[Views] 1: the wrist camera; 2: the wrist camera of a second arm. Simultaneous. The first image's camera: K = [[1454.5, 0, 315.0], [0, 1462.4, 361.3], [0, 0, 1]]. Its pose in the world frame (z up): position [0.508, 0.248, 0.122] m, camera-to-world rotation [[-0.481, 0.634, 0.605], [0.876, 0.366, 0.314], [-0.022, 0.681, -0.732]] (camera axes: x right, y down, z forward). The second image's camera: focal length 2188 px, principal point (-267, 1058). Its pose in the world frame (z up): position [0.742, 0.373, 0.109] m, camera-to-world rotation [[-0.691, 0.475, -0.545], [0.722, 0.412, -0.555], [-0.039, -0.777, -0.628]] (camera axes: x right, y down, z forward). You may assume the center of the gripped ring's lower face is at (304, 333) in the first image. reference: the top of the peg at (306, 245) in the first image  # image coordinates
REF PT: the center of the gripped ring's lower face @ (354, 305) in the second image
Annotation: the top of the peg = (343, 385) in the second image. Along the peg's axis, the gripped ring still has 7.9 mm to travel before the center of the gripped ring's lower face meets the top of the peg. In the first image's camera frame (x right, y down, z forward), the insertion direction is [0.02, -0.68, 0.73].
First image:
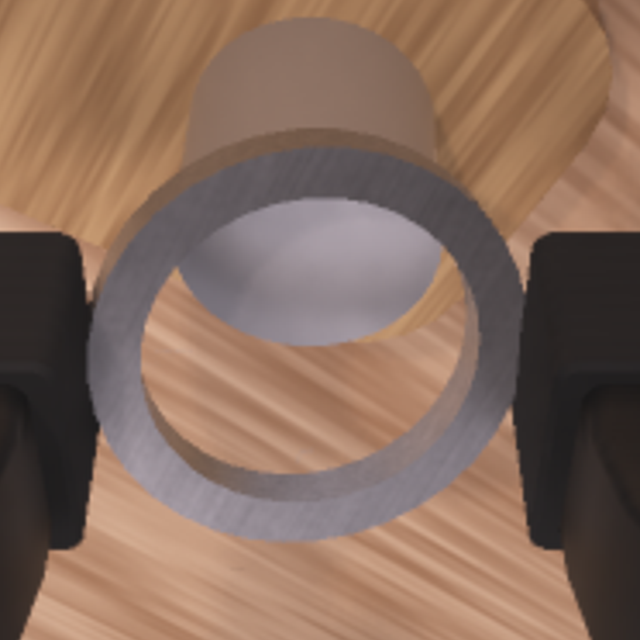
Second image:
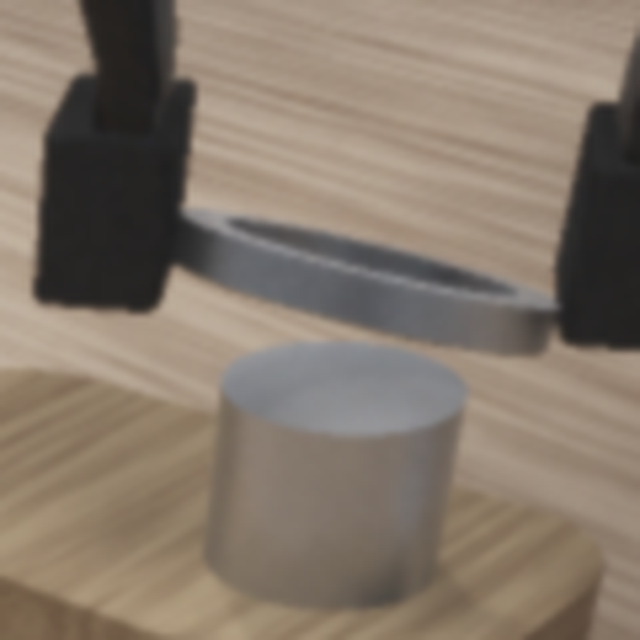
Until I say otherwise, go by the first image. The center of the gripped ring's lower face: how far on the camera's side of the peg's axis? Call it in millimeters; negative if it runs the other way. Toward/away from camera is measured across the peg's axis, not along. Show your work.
The first image: leading end at (304, 333), peg at (306, 245)
The second image: leading end at (354, 305), peg at (343, 385)
Let g be the gap along the axis, d the offset away from the first image's camera, and s the offset to the right in the first image
s ≈ 0.1 mm
In the first image it looks 6.6 mm out along the axis: 0.62 g + 0.78 d = 6.6
In the second image it looks 6.6 mm out along the axis: 0.93 g - 0.37 d - 0.01 s = 6.6
Solving: g = 8.0 mm, d = 2.1 mm
Answer: -2.1
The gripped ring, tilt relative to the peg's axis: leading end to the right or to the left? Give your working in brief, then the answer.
Leading end at (304, 333)
10 mm back along its center line: (326, 400)
If it were straight, that would be at (300, 428)
The difference has a component of 24.8 px to the right
At about 14.24 px/mm, that's 24.8 / 14.24 = 1.7 mm
Its tail end leans asin(1.7 / 10) = 10° that way, so its leading end points to the left
Answer: left
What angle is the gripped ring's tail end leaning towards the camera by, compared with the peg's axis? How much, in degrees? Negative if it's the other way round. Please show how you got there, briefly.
Leading end at (304, 333)
10 mm back along its center line: (326, 400)
If it were straight, that would be at (300, 428)
The difference has a component of 24.6 px nearer to the camera
At about 10.13 px/mm, that's 24.6 / 10.13 = 2.4 mm
Its tail end leans asin(2.4 / 10) = 14° that way, so its leading end points further from the camera
Answer: 14
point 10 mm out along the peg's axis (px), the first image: (303, 330)
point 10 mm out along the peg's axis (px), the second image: (359, 271)
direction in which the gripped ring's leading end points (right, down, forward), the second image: [-0.20, 0.86, 0.46]
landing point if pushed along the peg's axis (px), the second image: (341, 394)
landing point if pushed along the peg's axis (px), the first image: (306, 266)
